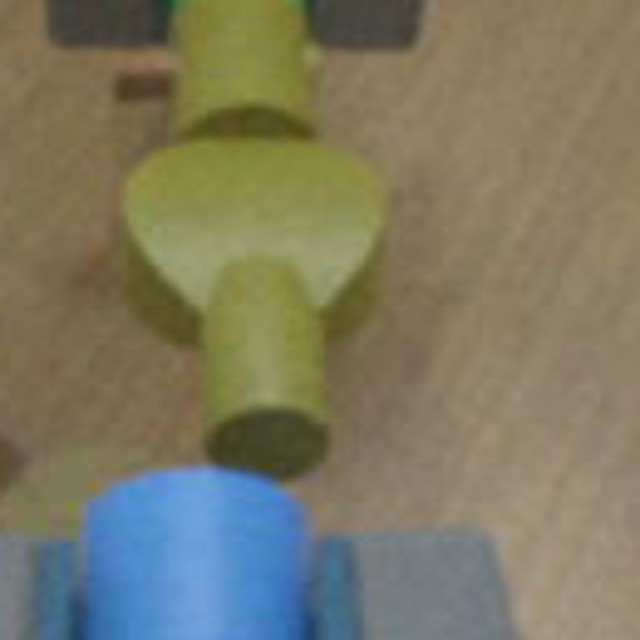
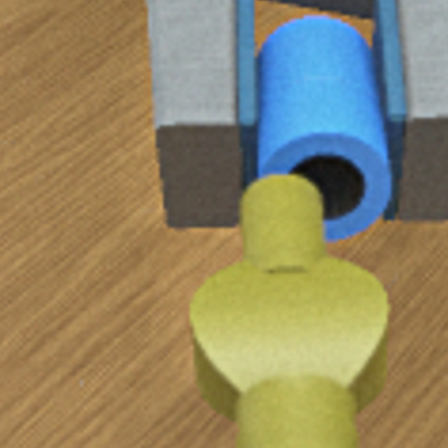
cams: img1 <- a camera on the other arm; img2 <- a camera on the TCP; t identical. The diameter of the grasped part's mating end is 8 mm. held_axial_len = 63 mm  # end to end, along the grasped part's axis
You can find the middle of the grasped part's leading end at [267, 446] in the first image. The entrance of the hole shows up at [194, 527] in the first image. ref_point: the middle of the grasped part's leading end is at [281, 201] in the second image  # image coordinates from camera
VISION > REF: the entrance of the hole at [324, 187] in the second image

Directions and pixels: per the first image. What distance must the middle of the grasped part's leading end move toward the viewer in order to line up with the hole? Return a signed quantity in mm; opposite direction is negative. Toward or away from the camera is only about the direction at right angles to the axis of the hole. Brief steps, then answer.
The first image: tip at [267, 446], hole at [194, 527]
The second image: tip at [281, 201], hole at [324, 187]
Let g be the gap along the axis, d the offset away from the first image's camera, and s the offset to the right in the first image
s ≈ 4.6 mm
In the first image it looks 4.7 mm out along the axis: 0.88 g - 0.47 d + 0.01 s = 4.7
In the second image it looks 1.0 mm out along the axis: 0.58 g + 0.81 d - 0.07 s = 1.0
Solving: g = 4.5 mm, d = -1.6 mm
Answer: -1.6

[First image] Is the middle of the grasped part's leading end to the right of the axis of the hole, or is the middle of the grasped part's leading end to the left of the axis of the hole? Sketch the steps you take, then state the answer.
Tip at [267, 446], hole at [194, 527]
Gap along the axis ≈ 4.4 mm
Pushed straight in, it lands at [270, 512]
Its miss has a component of 76.1 px to the right
Scale that way ≈ 16.58 px/mm
Offset = 76.1 / 16.58 = 4.6 mm
Answer: Right

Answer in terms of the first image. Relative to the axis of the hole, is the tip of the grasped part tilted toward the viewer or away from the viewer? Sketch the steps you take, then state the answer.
Tip at [267, 446]
30 mm back along its center line: [245, 119]
If it were straight, that would be at [254, 71]
The difference has a component of 43.3 px away from the viewer
At about 8.78 px/mm, that's 43.3 / 8.78 = 4.9 mm
Its back end leans asin(4.9 / 30) = 9° that way, so its tip points toward the viewer
Answer: Toward
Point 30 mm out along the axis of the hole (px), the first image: [191, 135]
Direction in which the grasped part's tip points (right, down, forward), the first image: [0.05, 0.59, -0.81]
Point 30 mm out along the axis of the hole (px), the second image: [341, 389]
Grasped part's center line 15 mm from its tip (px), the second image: [288, 317]
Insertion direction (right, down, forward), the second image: [-0.02, -0.49, 0.87]
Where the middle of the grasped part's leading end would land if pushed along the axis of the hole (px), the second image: [280, 175]

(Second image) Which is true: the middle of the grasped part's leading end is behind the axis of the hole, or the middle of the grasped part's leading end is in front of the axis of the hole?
In front

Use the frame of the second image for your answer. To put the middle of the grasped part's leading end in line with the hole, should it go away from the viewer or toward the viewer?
Away
